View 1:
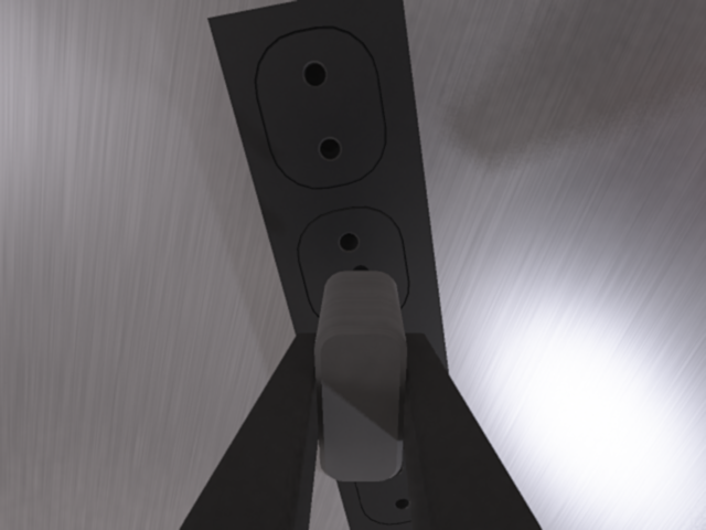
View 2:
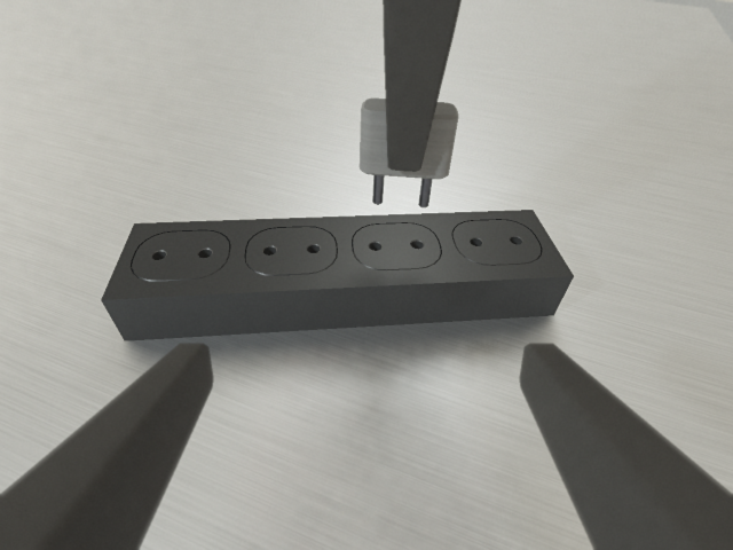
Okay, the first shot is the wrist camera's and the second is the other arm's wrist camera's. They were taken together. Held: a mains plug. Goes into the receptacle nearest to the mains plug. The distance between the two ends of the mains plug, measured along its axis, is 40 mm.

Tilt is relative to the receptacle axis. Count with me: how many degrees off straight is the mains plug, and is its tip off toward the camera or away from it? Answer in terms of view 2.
5 degrees, toward the camera.

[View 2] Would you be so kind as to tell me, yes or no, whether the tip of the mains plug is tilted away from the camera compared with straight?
No

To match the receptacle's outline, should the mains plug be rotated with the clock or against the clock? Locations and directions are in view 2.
against
